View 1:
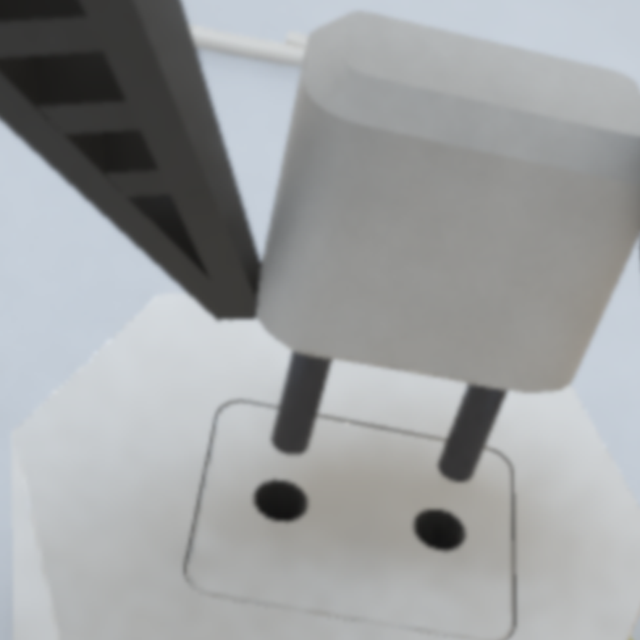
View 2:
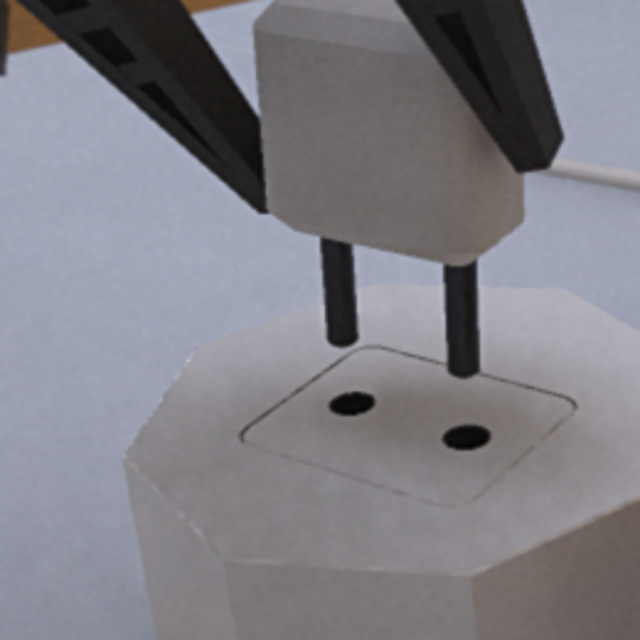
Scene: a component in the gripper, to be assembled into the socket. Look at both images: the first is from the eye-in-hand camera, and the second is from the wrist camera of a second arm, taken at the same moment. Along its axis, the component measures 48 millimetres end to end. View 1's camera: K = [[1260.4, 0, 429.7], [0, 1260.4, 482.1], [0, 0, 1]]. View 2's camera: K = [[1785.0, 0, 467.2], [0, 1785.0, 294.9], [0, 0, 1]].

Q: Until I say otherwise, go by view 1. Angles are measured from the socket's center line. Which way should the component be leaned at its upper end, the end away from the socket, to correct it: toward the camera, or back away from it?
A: Toward the camera

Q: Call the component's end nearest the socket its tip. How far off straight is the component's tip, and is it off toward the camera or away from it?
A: 3°, toward the camera

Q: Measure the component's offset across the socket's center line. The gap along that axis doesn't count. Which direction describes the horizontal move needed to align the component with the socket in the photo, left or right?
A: Right

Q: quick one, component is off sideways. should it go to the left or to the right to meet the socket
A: to the right

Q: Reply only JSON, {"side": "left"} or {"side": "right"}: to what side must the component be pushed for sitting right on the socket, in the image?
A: {"side": "right"}

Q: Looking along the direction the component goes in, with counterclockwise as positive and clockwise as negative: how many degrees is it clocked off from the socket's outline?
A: 3°

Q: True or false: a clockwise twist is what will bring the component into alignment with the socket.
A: True

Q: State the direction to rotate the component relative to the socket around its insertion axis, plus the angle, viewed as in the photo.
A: clockwise, 3°

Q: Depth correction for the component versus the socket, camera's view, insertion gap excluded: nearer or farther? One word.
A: nearer

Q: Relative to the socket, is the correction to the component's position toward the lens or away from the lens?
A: Toward the lens
